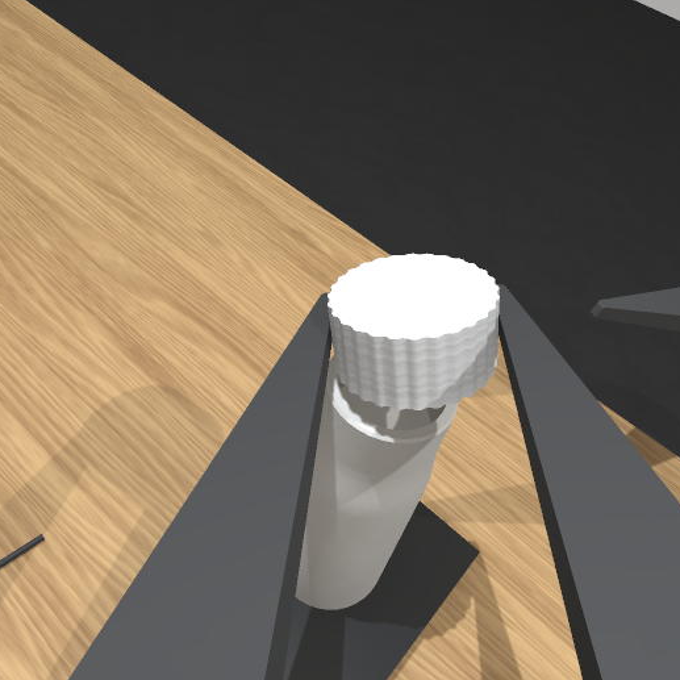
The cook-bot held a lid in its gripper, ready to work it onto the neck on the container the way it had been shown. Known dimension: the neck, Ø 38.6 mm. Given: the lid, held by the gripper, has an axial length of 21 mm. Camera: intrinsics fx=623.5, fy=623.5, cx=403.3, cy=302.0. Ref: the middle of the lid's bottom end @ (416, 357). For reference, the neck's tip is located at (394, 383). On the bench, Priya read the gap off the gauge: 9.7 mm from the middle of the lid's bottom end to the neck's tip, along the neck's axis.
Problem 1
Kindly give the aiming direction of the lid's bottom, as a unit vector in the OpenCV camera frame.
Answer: [0.05, 0.86, 0.51]
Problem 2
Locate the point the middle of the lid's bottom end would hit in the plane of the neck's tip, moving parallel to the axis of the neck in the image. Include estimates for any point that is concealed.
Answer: (407, 379)
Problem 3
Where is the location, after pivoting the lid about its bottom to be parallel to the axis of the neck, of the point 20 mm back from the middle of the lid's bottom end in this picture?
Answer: (436, 305)
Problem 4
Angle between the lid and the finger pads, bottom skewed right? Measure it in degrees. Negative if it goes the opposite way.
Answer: 0
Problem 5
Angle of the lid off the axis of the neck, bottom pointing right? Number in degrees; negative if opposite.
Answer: +19
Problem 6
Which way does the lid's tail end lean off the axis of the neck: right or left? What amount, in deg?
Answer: left, 19 degrees
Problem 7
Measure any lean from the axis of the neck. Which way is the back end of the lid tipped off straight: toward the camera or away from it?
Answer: The back end is tipped away from the camera.
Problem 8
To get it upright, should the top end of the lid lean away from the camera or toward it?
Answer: toward
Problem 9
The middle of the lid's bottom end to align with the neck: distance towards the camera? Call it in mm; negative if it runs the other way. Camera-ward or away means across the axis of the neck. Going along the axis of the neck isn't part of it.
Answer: +3
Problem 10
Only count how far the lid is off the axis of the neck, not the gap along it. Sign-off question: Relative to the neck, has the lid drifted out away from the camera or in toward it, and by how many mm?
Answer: Out away from the camera, 3 mm
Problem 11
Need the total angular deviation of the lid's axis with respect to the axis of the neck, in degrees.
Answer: 21 degrees
